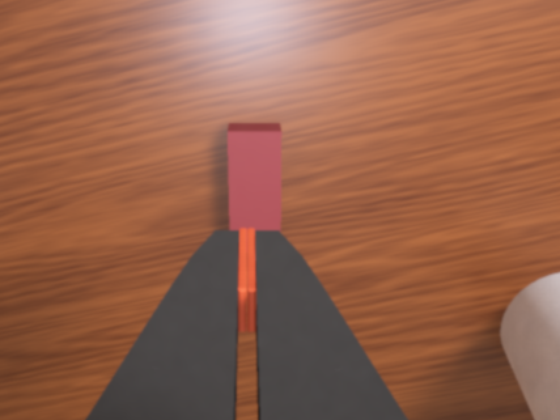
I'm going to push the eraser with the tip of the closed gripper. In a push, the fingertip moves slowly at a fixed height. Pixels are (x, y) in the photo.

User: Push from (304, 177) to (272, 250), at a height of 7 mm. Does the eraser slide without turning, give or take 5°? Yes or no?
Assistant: No
